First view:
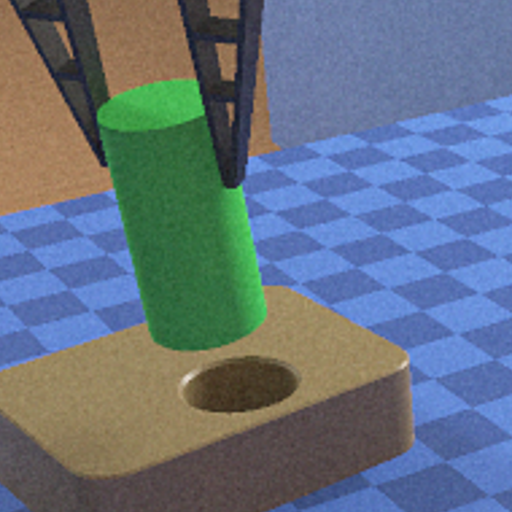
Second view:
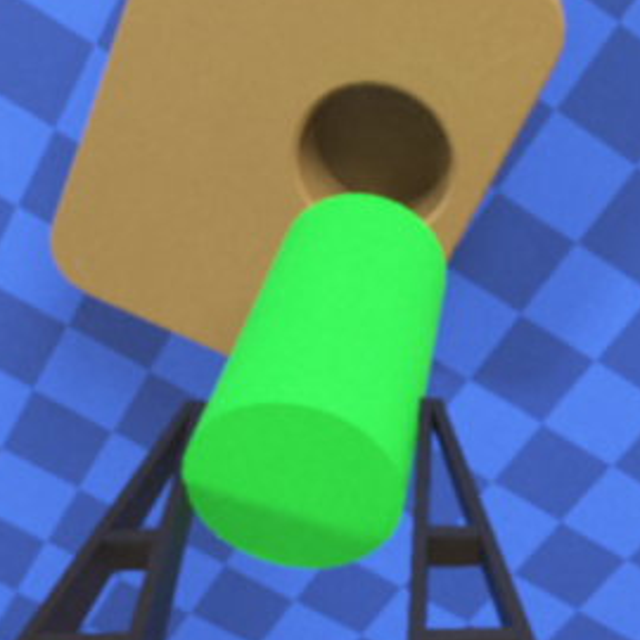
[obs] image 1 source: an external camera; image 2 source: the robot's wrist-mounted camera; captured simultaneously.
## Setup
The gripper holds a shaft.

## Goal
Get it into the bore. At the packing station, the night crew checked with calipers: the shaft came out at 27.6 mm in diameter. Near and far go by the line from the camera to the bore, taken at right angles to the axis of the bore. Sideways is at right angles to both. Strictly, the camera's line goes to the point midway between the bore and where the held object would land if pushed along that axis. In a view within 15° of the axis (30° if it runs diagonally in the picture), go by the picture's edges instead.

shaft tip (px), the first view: [208, 320]
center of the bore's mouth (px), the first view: [239, 383]
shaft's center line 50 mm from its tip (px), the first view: [163, 121]
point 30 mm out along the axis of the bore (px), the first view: [227, 269]
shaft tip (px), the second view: [363, 269]
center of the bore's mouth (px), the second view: [373, 164]
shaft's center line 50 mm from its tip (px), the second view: [300, 469]
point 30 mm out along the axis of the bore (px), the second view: [349, 227]
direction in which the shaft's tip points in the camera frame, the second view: [0.07, -0.57, 0.82]
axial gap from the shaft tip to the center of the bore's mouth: 21.8 mm
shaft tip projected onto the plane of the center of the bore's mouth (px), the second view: [379, 221]
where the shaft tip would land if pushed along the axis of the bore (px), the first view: [218, 403]
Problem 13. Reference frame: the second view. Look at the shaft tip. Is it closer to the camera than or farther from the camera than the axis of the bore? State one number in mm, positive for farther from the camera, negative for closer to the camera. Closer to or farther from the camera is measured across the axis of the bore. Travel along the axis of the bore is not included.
+9.9
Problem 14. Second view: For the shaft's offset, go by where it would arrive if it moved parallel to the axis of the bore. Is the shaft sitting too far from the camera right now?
Yes
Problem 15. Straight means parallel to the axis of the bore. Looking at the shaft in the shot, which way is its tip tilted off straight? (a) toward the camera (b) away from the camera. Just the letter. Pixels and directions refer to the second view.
a
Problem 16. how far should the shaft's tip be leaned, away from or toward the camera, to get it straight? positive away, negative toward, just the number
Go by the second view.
+7°
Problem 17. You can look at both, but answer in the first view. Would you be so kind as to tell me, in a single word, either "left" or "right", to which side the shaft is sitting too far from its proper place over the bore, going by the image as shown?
left
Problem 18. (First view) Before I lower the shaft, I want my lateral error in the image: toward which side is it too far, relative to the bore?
The left.
